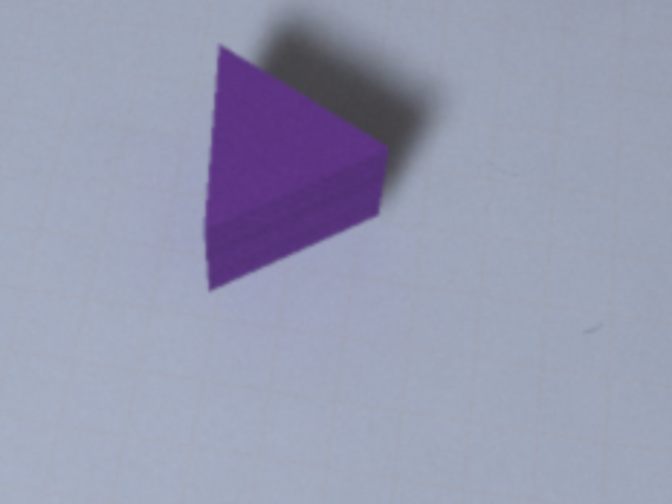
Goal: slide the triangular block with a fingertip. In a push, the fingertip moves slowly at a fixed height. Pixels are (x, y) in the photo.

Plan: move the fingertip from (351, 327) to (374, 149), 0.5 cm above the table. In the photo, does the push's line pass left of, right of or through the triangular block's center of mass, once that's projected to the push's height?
Right of it

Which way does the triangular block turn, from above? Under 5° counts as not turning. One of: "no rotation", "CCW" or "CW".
CCW
